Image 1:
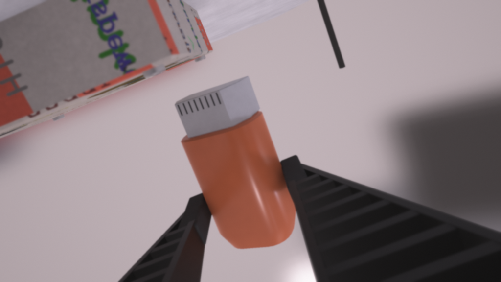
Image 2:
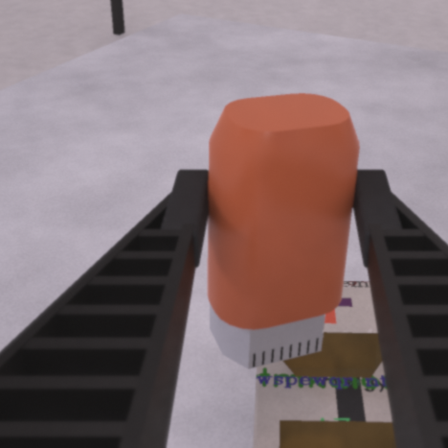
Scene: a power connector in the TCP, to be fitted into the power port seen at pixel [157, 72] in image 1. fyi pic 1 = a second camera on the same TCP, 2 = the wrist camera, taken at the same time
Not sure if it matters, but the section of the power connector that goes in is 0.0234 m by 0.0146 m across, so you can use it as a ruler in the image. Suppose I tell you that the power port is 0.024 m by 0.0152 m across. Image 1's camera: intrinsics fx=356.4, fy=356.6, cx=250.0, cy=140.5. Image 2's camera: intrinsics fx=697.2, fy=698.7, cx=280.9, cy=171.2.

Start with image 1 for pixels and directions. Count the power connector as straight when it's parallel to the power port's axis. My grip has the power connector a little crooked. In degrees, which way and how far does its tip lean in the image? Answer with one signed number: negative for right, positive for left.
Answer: -2°

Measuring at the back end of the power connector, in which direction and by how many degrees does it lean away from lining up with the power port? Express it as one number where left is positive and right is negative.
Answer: +2°

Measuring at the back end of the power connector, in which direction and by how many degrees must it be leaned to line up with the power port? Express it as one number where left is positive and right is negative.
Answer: -2°

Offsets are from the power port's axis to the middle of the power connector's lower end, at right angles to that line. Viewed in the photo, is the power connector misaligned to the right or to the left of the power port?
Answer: Right

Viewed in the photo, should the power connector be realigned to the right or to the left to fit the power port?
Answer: Left

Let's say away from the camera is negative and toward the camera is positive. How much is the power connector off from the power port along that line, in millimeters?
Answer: +10.5 mm

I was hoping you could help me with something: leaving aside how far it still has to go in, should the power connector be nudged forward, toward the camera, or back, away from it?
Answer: back
